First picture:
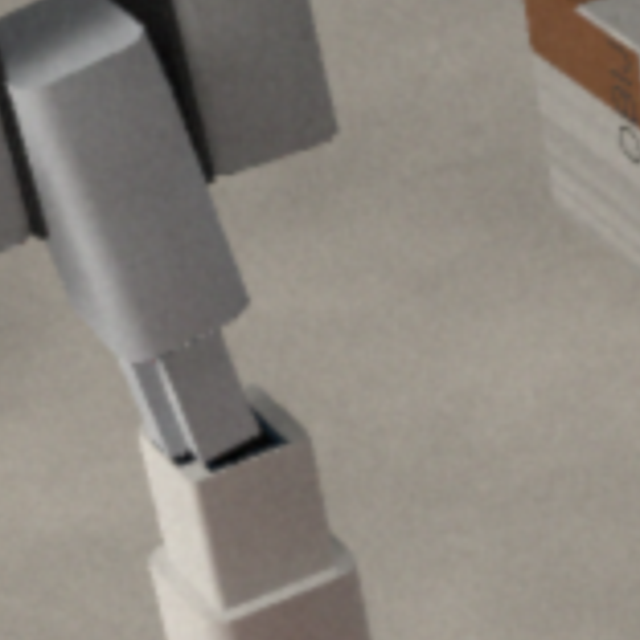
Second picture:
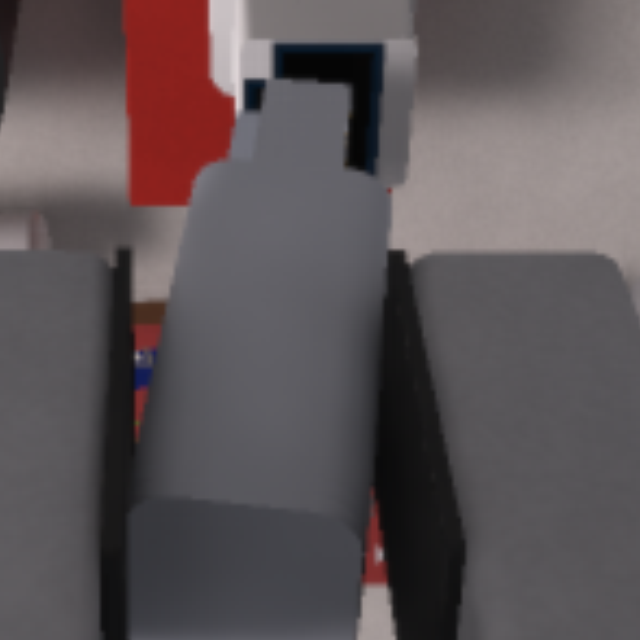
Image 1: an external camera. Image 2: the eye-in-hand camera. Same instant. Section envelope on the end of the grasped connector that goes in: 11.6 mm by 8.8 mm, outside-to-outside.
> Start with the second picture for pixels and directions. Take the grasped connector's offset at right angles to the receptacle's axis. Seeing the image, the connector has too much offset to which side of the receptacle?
The left
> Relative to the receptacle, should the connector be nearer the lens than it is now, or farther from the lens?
Nearer
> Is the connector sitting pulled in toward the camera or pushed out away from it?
Pushed out away from the camera, 0.9 mm.
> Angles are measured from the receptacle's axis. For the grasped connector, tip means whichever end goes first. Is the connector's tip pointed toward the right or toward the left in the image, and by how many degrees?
Toward the right, 8°
